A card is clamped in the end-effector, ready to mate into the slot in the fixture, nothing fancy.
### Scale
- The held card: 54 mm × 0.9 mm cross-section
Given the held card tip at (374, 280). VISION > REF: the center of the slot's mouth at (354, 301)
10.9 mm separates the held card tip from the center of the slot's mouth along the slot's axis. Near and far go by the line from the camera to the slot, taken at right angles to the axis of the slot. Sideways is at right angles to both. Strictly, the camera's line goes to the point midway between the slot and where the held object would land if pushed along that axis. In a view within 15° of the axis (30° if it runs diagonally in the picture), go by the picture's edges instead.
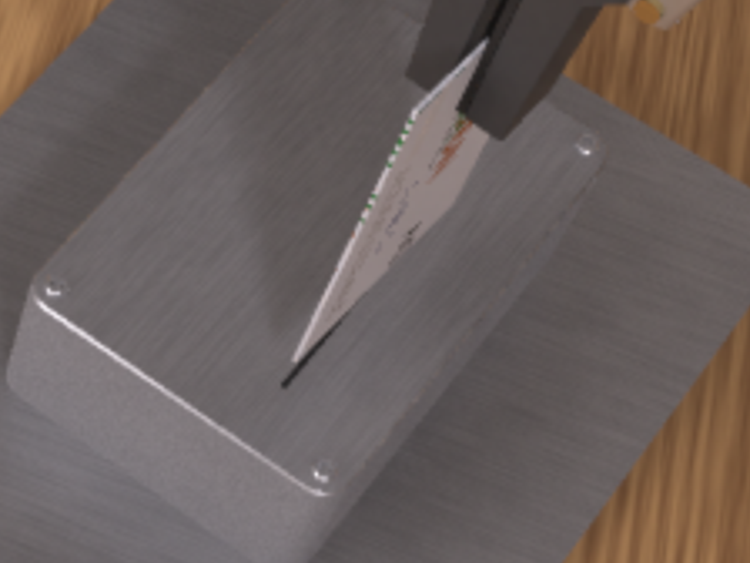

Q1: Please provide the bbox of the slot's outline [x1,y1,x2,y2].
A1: [282, 220, 422, 386]
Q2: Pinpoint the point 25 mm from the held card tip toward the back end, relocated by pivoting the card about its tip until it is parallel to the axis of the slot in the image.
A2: (408, 211)
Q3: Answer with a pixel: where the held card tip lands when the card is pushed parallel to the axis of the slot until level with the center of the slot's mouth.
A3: (360, 309)
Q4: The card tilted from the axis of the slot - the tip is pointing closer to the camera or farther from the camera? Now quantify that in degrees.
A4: 1° farther
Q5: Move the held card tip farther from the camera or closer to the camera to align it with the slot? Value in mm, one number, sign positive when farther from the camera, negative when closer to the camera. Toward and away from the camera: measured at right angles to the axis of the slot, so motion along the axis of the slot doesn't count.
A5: 1.1
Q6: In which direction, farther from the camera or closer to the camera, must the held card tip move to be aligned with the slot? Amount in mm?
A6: 1.1 mm farther
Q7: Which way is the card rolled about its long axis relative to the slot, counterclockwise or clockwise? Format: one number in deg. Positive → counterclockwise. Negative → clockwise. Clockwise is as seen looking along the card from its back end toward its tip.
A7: -4
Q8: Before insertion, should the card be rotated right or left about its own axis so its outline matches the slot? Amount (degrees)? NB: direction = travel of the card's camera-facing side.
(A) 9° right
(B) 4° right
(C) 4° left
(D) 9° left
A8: B
